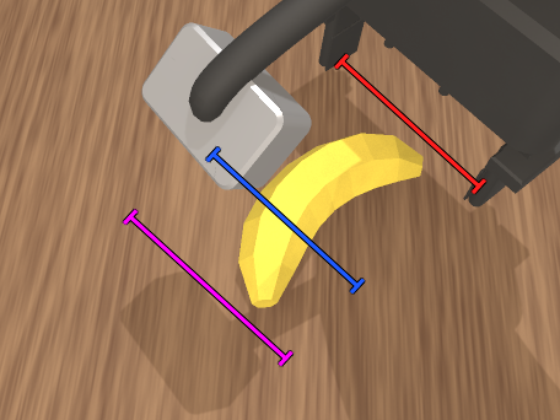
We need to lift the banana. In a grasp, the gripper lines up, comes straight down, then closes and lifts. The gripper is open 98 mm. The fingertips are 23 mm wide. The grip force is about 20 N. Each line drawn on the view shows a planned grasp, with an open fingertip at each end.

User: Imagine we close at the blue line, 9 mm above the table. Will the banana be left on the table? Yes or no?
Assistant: No
